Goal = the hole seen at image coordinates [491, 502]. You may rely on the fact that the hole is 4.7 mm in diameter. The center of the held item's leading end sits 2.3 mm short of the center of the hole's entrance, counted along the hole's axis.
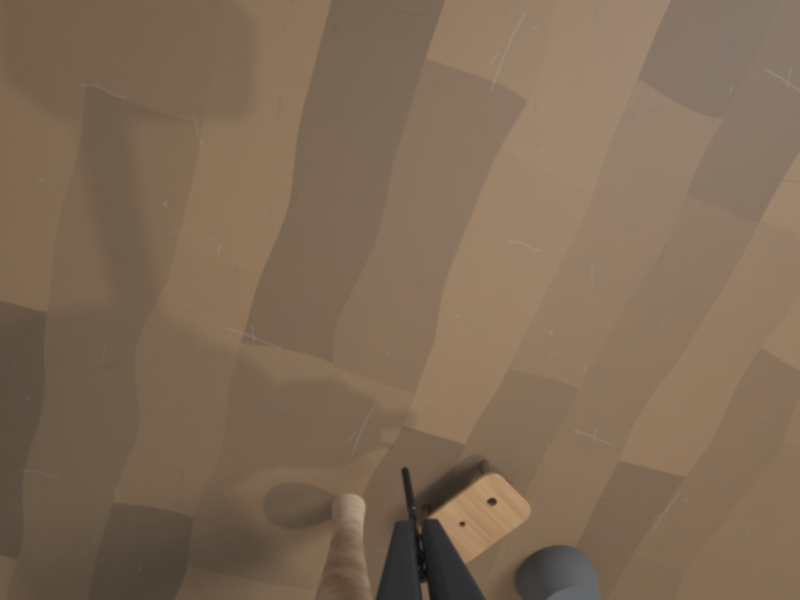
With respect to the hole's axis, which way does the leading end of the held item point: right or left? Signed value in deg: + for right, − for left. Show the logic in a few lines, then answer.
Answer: Leading end at (404, 470)
50 mm back along its center line: (423, 573)
If it were straight, that would be at (418, 576)
The difference has a component of 5.6 px right
At about 3.21 px/mm, that's 5.6 / 3.21 = 1.7 mm
Its rear end leans asin(1.7 / 50) = 2° that way, so its leading end points left
So: -2

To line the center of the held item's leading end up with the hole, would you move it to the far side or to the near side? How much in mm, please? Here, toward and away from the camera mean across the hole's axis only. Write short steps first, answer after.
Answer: Leading end at (404, 470), hole at (491, 502)
Gap along the axis ≈ 2.3 mm
Pushed straight in, it lands at (404, 466)
Its miss has a component of 56.3 px to the near side
Scale that way ≈ 1.88 px/mm
Offset = 56.3 / 1.88 = 29.9 mm
So: far side, 29.9 mm

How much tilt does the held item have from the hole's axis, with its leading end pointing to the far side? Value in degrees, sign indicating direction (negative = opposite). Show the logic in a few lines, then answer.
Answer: Leading end at (404, 470)
50 mm back along its center line: (423, 573)
If it were straight, that would be at (418, 576)
The difference has a component of 2.0 px to the near side
At about 2.47 px/mm, that's 2.0 / 2.47 = 0.8 mm
Its rear end leans asin(0.8 / 50) = 1° that way, so its leading end points to the far side
So: 1
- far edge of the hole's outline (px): (492, 506)
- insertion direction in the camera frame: [-0.07, -0.28, 0.96]
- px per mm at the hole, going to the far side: 1.8
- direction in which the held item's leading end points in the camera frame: [-0.10, -0.26, 0.96]
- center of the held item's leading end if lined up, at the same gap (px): (493, 505)
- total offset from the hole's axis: 44.7 mm
